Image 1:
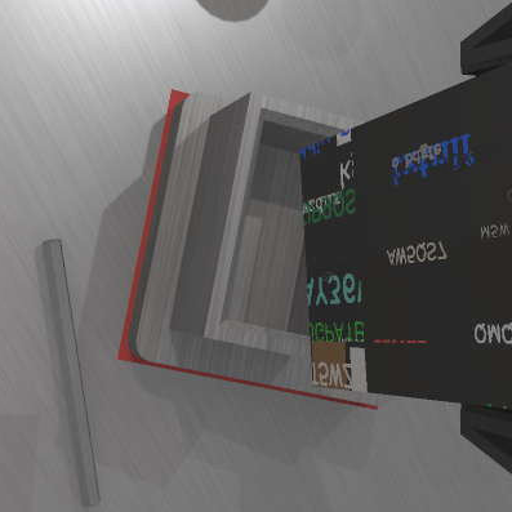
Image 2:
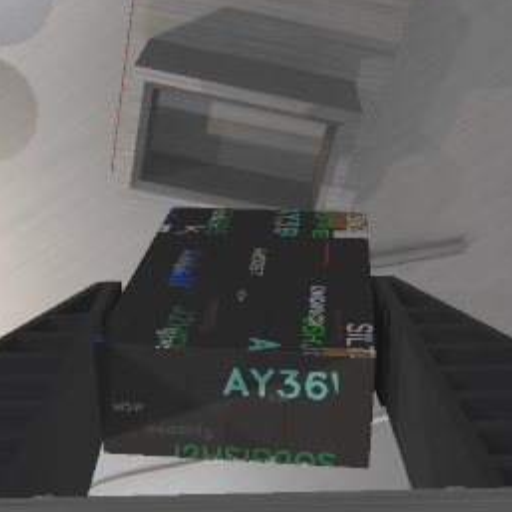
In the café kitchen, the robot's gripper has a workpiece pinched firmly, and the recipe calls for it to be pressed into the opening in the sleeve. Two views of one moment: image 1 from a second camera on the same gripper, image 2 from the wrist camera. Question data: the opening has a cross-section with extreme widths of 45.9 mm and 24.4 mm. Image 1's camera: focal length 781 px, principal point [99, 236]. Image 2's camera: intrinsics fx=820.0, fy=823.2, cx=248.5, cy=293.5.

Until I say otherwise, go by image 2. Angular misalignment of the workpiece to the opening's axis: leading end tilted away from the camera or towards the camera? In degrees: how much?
5° away
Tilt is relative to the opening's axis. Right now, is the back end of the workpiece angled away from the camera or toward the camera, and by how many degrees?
Toward the camera, 5 degrees
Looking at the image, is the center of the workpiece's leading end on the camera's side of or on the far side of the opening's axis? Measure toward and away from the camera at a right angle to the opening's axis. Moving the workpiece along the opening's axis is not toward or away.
Far side
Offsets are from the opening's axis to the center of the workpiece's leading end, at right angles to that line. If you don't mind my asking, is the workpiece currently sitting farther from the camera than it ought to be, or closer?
farther
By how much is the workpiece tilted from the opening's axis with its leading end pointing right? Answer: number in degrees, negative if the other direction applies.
4
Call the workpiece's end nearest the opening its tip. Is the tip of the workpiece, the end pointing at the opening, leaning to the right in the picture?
Yes
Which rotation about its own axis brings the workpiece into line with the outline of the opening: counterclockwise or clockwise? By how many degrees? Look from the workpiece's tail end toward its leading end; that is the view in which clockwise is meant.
12° clockwise
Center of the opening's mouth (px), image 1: [298, 229]
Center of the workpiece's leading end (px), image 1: [353, 266]
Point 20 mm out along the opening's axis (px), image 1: [343, 223]
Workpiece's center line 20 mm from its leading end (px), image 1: [432, 255]
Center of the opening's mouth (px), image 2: [235, 156]
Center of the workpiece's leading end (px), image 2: [268, 252]
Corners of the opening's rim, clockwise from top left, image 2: [151, 90], [337, 129], [313, 218], [138, 183]
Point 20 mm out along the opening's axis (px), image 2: [231, 189]
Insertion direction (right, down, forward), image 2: [0.04, -0.51, 0.86]
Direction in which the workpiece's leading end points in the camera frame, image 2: [0.11, -0.42, 0.90]
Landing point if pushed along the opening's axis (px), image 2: [270, 184]
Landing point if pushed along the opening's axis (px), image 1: [268, 268]
